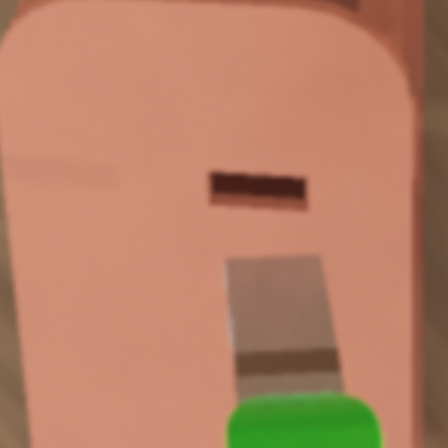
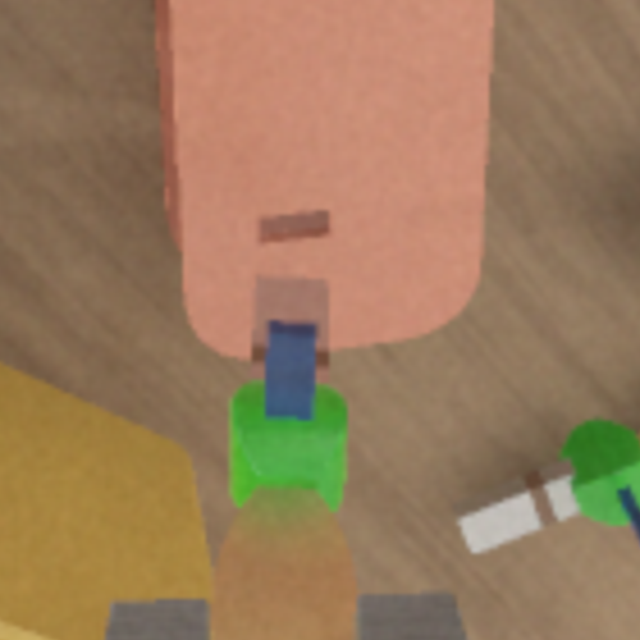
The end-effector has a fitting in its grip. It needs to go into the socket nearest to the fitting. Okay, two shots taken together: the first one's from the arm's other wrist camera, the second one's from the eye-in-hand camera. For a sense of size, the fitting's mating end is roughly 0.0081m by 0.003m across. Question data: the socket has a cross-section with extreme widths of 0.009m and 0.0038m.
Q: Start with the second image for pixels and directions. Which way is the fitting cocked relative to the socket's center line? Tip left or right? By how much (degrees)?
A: right, 12.6°

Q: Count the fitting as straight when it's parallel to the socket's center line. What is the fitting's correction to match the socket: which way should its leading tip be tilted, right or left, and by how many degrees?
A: Left, 12.6 degrees

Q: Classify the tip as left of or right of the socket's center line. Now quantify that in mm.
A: left, 2.7 mm
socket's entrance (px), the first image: [257, 191]
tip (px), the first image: [272, 269]
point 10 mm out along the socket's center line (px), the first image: [241, 266]
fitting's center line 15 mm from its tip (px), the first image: [290, 399]
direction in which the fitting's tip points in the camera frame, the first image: [-0.07, -0.40, 0.91]
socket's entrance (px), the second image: [295, 226]
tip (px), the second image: [291, 286]
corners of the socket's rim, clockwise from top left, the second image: [258, 218], [332, 209], [332, 235], [258, 244]
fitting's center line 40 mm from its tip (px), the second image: [284, 594]
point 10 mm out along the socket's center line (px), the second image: [314, 280]
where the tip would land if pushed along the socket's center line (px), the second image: [273, 230]
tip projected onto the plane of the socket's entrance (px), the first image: [287, 191]

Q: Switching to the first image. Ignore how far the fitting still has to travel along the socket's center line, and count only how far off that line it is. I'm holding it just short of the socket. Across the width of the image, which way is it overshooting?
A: To the right.

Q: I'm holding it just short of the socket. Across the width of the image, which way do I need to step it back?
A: To the left.
